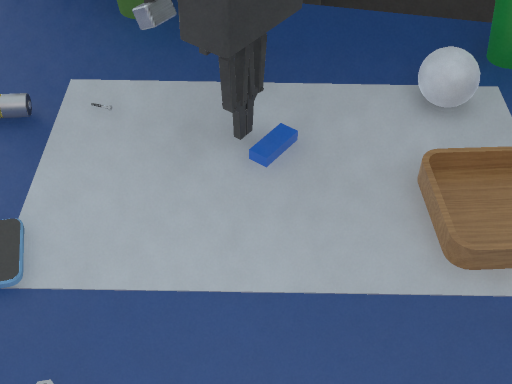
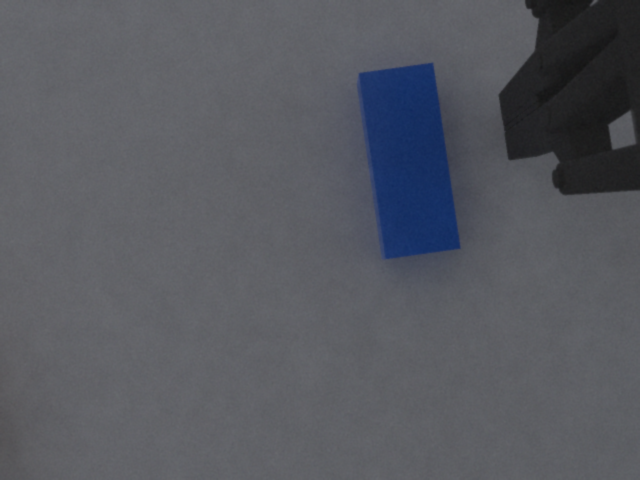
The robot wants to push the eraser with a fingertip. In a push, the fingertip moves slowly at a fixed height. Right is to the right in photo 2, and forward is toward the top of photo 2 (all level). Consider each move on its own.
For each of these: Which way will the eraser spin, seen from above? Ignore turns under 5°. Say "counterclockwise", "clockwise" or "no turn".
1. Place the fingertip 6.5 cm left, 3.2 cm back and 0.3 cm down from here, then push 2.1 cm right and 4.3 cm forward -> clockwise
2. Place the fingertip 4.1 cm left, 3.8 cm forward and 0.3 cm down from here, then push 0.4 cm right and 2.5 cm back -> no turn
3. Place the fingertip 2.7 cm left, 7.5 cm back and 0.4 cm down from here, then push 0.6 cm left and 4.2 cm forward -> no turn
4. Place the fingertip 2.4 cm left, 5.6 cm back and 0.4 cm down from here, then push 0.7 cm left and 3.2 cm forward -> no turn
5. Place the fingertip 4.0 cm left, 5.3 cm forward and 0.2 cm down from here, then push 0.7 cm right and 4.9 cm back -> no turn
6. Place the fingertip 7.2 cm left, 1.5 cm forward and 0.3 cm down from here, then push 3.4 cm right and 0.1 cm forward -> clockwise
